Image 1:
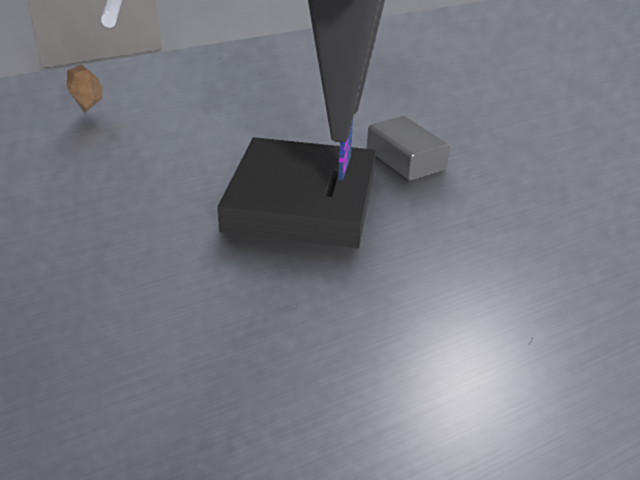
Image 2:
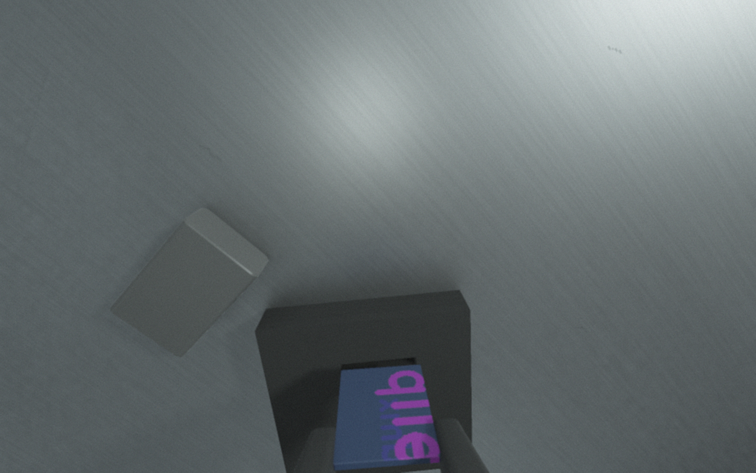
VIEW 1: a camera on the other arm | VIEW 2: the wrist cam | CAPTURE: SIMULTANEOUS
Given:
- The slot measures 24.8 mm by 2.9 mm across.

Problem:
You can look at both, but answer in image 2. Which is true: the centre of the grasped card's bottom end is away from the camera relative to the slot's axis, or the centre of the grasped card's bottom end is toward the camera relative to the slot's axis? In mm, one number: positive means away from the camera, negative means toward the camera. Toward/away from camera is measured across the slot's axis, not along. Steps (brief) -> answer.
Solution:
Image 2: leading end at (381, 370), slot at (377, 365)
Image 1: leading end at (344, 167), slot at (332, 182)
Let g be the gap along the axis, d the offset away from image 2's camera, and s the offset to the right in image 2
s ≈ 0.9 mm
In image 2 it looks 1.3 mm out along the axis: 0.61 g + 0.79 d = 1.3
In image 1 it looks 7.4 mm out along the axis: 0.86 g + 0.08 d - 0.51 s = 7.4
Solving: g = 9.7 mm, d = -5.8 mm
So: -5.8
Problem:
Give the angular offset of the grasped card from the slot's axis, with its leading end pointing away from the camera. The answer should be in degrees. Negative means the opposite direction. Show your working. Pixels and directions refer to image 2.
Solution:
If it were straight, the grasped card would be seen about 38° from end-on
It's seen about 38° from end-on
Its tail end leans 38 - 38 = 0°
So: 0
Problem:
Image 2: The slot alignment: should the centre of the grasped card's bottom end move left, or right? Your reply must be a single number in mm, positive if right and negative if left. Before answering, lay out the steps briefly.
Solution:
Leading end at (381, 370), slot at (377, 365)
Gap along the axis ≈ 9.7 mm
Pushed straight in, it lands at (379, 350)
Its miss has a component of 2.7 px right
Scale that way ≈ 3.01 px/mm
Offset = 2.7 / 3.01 = 0.9 mm
So: -0.9
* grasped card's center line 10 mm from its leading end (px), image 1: (345, 149)
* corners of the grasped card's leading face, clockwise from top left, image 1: (346, 155), (350, 156), (342, 180), (338, 180)
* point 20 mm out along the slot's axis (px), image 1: (333, 146)
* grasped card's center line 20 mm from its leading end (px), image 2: (384, 421)
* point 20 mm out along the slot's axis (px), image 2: (380, 411)
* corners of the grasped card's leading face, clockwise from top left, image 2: (341, 369), (420, 364), (420, 370), (342, 375)
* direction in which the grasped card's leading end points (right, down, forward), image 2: [-0.04, -0.31, 0.95]
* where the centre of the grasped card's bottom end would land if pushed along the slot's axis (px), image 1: (343, 185)
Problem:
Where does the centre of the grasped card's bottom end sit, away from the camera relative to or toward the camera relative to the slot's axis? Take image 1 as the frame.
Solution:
toward
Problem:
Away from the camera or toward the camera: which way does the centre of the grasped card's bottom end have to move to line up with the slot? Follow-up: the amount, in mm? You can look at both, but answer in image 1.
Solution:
away, 1.8 mm
